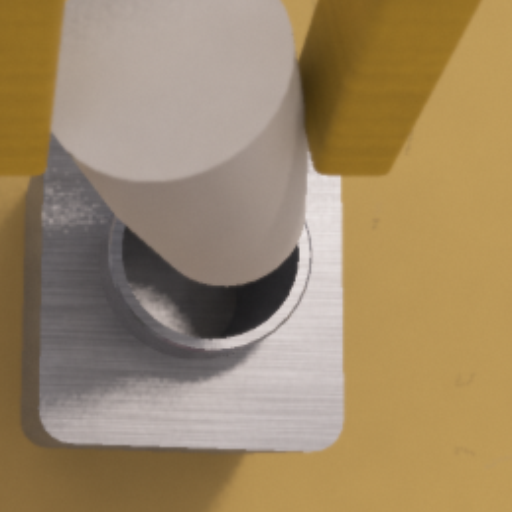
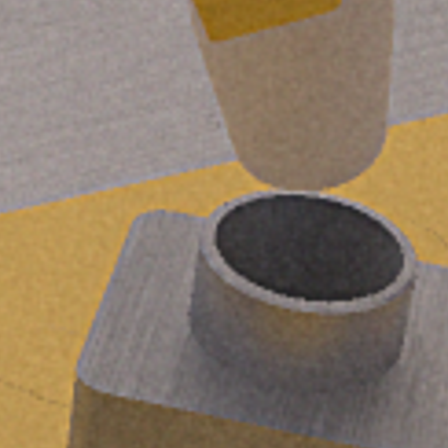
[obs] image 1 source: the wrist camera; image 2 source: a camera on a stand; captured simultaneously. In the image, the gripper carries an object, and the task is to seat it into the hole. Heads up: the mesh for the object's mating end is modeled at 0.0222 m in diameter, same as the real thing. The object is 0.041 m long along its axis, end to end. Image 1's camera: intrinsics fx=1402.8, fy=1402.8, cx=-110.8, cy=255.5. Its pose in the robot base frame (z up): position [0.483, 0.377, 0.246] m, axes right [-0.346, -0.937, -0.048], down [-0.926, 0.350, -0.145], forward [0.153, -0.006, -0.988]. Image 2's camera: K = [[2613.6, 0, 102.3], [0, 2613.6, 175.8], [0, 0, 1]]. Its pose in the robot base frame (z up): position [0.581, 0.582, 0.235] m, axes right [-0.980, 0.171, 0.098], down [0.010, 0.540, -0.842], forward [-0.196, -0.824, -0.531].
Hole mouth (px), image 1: (210, 251)
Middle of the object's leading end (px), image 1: (227, 213)
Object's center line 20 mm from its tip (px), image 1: (198, 148)
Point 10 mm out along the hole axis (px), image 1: (225, 239)
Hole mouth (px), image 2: (309, 246)
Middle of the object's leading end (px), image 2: (309, 133)
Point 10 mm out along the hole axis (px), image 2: (321, 175)
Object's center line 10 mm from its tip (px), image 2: (301, 73)
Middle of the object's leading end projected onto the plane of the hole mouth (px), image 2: (291, 246)
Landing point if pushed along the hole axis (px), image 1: (204, 235)
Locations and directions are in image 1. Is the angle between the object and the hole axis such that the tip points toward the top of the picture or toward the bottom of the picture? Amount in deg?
Down, 10.7°
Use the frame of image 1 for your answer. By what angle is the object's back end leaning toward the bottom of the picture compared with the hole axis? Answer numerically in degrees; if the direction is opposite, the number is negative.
-10.7
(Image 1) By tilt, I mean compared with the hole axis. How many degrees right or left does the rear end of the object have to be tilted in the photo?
18.4° right.
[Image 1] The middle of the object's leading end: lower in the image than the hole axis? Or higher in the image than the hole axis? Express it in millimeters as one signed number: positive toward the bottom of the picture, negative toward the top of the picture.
-2.1
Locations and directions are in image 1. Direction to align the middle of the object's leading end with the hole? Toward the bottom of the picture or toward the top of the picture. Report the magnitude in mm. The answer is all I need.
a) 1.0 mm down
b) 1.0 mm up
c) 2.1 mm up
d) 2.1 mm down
d
